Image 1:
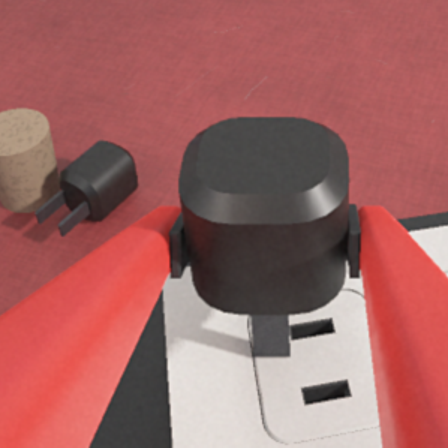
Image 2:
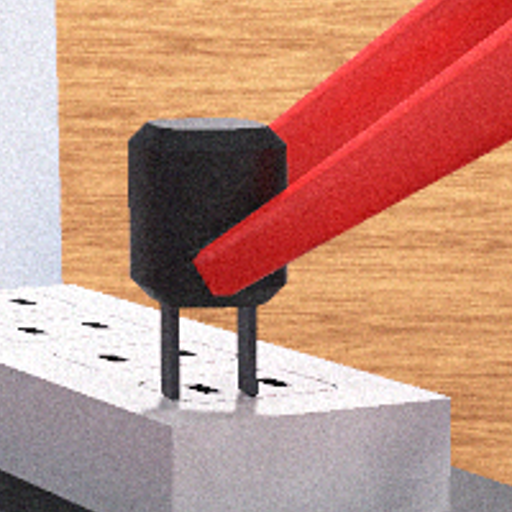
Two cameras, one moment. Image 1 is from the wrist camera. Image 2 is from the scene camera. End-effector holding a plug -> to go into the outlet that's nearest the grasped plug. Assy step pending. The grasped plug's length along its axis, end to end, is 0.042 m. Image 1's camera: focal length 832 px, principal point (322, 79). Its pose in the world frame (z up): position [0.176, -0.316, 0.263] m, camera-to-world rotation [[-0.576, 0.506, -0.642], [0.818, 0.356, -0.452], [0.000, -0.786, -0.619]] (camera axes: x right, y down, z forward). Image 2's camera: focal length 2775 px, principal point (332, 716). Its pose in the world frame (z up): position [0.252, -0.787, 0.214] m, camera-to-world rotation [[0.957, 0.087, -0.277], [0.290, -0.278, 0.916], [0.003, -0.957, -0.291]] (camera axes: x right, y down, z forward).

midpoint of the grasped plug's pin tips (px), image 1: (274, 324)
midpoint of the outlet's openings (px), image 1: (318, 359)
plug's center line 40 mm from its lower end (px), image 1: (264, 164)
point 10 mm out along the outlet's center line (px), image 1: (318, 325)
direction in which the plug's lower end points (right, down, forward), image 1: [0.00, 0.79, 0.62]
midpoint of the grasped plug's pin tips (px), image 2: (209, 395)
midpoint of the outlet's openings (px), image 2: (238, 385)
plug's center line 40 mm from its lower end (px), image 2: (206, 139)
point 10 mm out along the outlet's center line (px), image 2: (237, 323)
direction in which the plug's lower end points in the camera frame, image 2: [0.00, 0.96, 0.29]
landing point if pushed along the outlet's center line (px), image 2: (209, 396)
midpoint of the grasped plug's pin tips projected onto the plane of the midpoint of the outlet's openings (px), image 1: (274, 324)
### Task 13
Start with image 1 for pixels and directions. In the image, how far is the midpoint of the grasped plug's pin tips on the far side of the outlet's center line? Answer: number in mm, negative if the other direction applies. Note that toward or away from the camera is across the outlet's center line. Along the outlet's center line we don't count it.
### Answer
+7.6
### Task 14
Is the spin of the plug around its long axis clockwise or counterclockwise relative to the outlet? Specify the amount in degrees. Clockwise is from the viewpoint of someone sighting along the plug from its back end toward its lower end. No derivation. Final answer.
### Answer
clockwise, 12°
